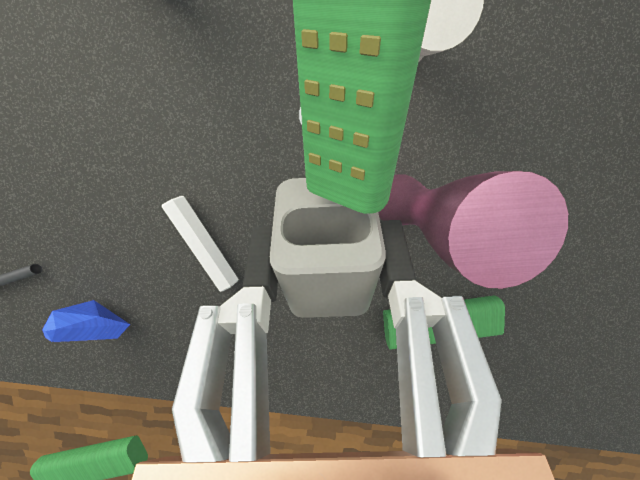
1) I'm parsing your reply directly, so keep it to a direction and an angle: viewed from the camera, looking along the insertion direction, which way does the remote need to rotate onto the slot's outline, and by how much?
counterclockwise 35°

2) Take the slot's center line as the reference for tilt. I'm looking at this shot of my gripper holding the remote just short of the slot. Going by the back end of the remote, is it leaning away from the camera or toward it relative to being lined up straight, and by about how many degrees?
Away from the camera, 9°

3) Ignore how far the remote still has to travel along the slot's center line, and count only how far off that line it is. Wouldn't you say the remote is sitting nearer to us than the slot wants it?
No

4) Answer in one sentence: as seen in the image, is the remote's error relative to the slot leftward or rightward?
Its error is rightward.

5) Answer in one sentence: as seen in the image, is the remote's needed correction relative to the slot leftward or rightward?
Its needed correction is leftward.
